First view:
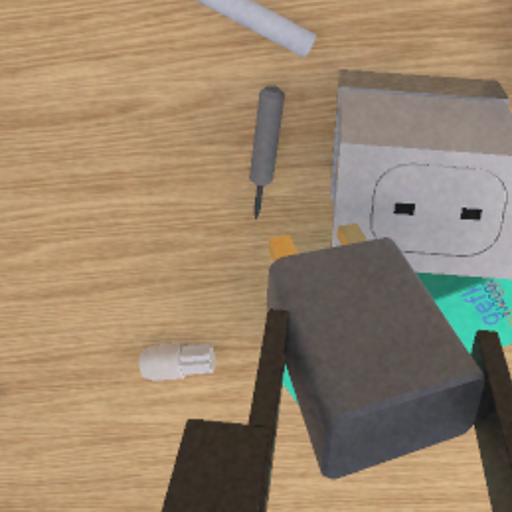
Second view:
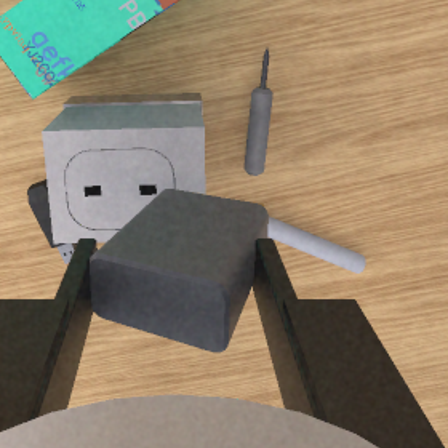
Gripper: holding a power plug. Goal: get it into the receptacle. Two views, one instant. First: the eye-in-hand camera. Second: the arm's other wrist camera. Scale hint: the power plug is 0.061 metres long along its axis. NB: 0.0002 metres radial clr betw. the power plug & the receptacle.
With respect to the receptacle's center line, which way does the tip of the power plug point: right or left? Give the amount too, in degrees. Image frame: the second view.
23° right
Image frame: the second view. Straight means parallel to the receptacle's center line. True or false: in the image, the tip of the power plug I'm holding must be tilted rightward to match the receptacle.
False
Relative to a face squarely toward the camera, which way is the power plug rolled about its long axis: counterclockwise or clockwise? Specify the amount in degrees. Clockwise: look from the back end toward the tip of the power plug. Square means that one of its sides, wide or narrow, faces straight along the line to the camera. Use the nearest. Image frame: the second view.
30° counterclockwise
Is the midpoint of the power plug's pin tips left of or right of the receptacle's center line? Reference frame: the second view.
right
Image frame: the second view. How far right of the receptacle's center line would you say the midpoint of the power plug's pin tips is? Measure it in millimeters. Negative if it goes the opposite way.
40.1
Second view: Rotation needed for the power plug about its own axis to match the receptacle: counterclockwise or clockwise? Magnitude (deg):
2° counterclockwise
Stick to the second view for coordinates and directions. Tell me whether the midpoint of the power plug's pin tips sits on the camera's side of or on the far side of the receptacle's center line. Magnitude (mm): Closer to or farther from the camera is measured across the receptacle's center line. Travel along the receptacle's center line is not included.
3.1 mm to the camera's side
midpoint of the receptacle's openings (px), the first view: (437, 211)
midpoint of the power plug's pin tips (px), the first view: (313, 234)
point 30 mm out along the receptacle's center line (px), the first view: (454, 279)
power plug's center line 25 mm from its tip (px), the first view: (343, 296)
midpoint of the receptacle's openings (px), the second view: (120, 190)
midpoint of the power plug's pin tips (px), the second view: (225, 202)
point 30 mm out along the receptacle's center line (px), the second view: (109, 228)
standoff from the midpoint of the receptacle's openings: 14.9 mm
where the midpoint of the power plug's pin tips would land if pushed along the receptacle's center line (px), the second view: (221, 185)
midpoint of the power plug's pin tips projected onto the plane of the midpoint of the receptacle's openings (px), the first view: (315, 204)
